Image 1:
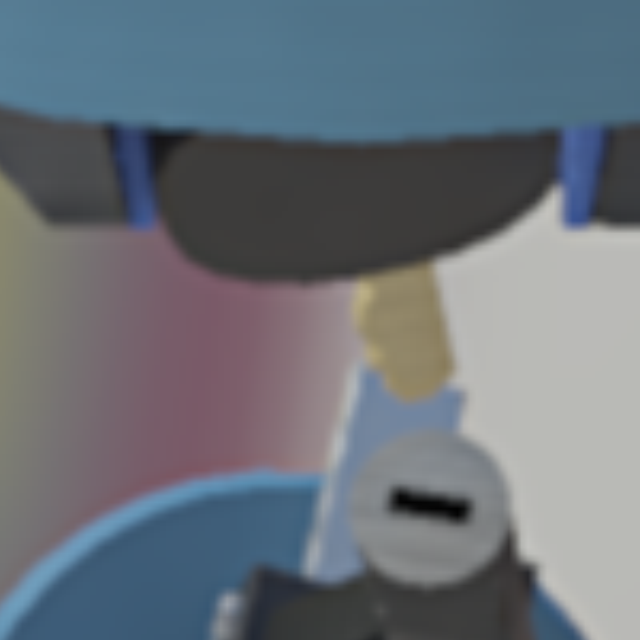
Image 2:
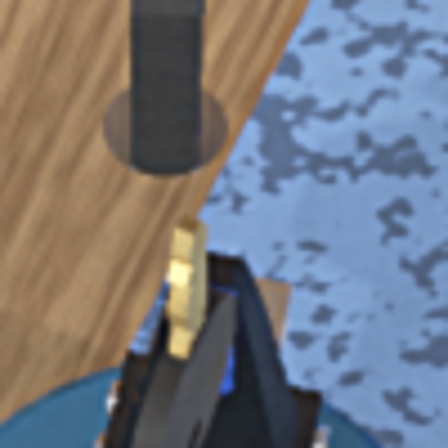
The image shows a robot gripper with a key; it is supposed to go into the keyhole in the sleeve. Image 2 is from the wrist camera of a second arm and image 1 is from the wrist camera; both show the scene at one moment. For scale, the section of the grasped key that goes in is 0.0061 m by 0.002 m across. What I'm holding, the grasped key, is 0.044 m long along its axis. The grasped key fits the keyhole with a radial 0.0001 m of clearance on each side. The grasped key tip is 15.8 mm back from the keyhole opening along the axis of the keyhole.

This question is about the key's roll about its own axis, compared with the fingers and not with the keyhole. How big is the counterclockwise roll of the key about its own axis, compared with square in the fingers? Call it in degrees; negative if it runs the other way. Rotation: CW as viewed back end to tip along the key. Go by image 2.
10
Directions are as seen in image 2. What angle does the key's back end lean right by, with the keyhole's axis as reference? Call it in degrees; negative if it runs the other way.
0
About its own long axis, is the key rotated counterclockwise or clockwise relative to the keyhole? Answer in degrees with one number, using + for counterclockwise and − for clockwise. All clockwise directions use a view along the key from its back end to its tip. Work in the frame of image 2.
23
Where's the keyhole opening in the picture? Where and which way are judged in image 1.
(429, 505)
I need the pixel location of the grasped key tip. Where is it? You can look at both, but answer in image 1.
(416, 388)
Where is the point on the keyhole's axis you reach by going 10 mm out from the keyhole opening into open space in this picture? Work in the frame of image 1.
(416, 453)
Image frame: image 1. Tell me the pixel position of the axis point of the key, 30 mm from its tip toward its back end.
(364, 179)
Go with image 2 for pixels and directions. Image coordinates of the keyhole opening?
(165, 126)
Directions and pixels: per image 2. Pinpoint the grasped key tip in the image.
(188, 224)
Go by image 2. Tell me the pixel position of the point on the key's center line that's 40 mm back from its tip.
(183, 433)
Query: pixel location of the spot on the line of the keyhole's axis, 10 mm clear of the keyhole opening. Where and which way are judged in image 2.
(164, 189)
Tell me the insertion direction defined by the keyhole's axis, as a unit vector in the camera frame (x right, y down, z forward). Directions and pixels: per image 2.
[0.02, -0.74, -0.67]
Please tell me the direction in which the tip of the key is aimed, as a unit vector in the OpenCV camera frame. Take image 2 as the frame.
[0.01, -0.75, -0.66]
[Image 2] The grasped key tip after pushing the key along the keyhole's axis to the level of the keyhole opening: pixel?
(191, 126)
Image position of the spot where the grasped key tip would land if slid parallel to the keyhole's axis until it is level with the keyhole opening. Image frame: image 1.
(437, 474)
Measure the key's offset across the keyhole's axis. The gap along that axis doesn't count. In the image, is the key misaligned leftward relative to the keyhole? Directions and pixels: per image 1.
No
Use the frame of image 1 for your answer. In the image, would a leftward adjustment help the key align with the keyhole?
Yes
